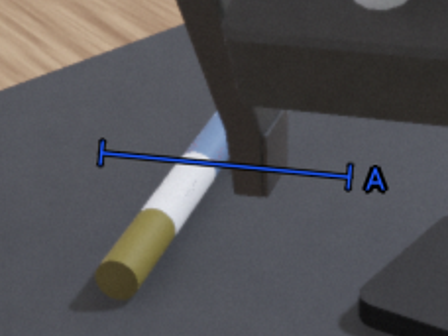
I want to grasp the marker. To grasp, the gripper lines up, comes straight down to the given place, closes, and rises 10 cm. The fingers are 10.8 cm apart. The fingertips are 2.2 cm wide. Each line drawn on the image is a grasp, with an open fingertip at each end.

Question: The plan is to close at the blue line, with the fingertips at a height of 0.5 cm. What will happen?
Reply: It's held firmly, and lifts cleanly.
